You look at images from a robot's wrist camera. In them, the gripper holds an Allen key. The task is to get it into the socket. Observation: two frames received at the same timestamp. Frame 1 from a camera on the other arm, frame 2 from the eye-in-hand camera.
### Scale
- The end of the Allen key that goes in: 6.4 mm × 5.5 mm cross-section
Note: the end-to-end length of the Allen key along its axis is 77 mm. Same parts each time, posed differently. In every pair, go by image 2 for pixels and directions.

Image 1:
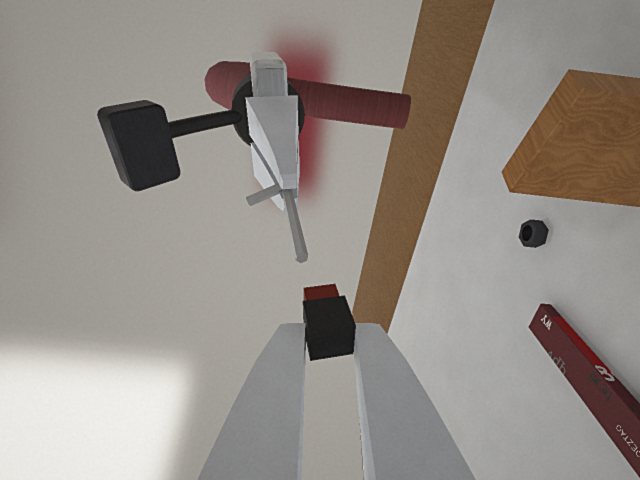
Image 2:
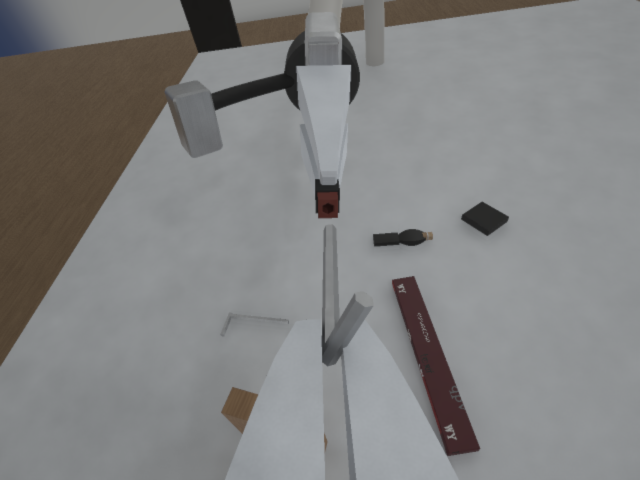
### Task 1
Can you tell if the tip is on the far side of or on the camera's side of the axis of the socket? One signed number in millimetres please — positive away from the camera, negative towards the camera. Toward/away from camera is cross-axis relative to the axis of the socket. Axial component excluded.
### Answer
-3
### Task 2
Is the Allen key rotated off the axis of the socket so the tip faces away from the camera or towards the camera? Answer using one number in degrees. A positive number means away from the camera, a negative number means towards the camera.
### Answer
-1
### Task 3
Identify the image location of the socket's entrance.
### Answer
(328,209)

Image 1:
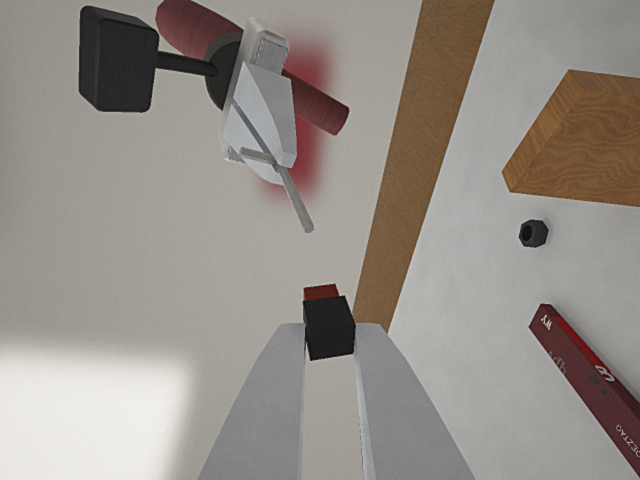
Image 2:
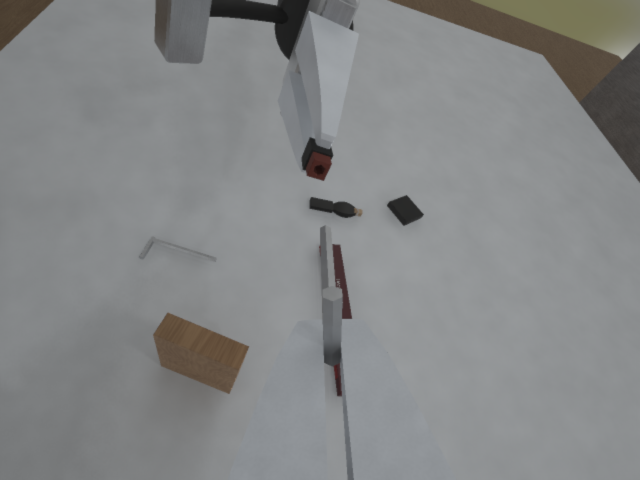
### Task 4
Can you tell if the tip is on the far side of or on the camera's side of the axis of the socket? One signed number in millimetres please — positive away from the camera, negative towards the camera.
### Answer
+4
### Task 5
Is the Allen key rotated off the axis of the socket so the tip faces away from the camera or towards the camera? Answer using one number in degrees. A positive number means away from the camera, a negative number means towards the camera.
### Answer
+9
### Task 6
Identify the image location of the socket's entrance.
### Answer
(319,170)
